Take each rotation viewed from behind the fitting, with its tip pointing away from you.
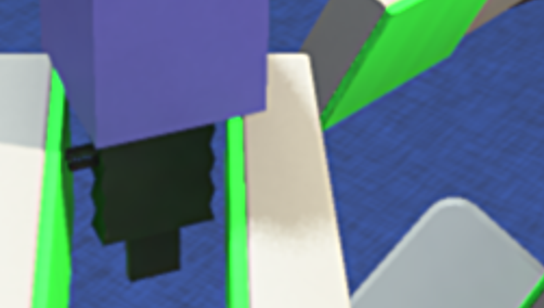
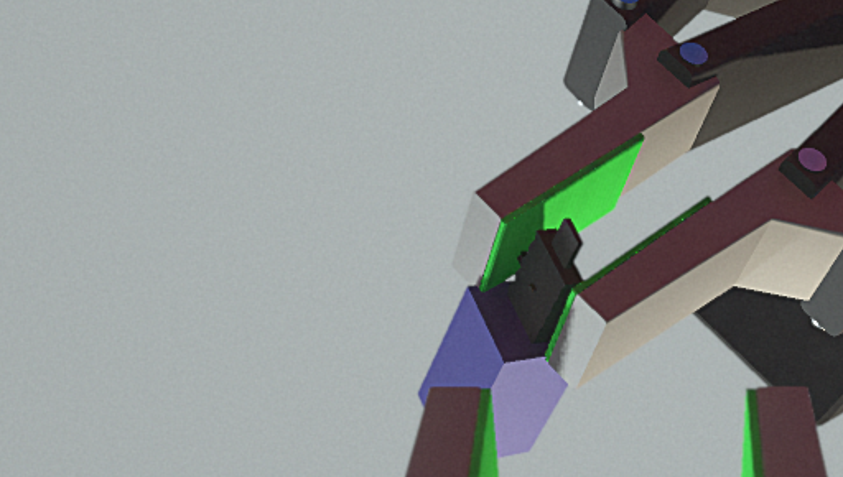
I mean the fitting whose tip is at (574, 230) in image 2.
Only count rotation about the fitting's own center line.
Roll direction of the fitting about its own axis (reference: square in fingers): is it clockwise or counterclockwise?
counterclockwise
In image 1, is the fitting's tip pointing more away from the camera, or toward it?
away
